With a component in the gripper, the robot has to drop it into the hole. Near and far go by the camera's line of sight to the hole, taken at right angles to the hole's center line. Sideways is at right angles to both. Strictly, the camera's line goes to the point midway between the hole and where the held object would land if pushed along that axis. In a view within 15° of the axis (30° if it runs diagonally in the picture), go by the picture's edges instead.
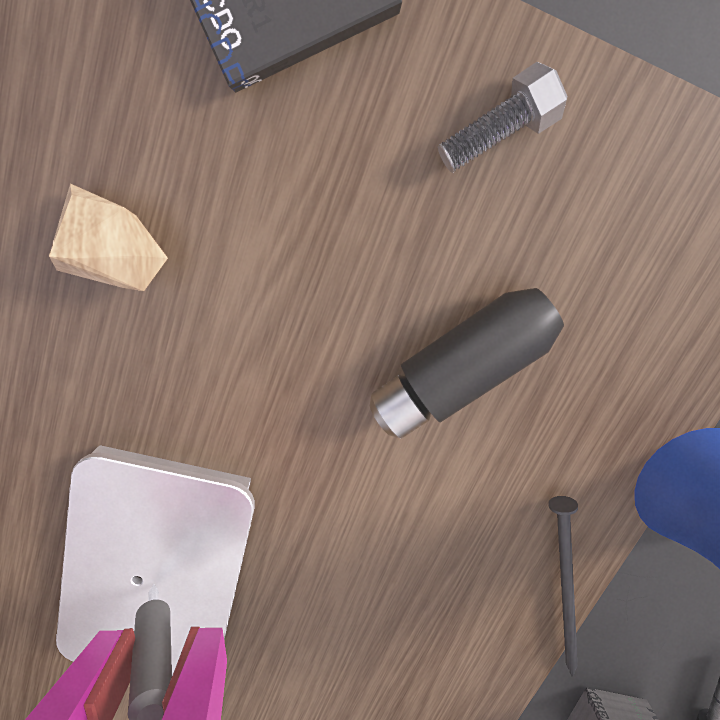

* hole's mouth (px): (137, 580)
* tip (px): (153, 584)
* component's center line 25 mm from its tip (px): (152, 635)
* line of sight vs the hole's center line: 47 degrees
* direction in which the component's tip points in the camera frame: [-0.38, -0.15, 0.91]
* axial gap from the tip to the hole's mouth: 0.2 mm
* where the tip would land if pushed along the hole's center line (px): (154, 584)
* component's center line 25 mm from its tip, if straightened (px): (118, 652)

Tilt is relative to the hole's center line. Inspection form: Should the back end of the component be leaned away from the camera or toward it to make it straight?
The back end should be leaned 18° away from the camera.

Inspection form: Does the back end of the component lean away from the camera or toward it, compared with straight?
The back end leans 18° toward the camera.
